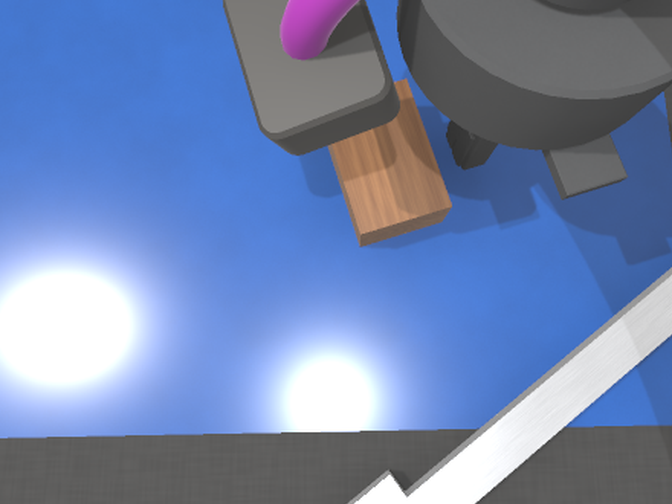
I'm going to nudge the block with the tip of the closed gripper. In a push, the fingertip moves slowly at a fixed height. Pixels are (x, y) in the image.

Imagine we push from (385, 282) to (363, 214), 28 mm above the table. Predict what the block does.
It slides, and turns clockwise by about 15° (seen from above).
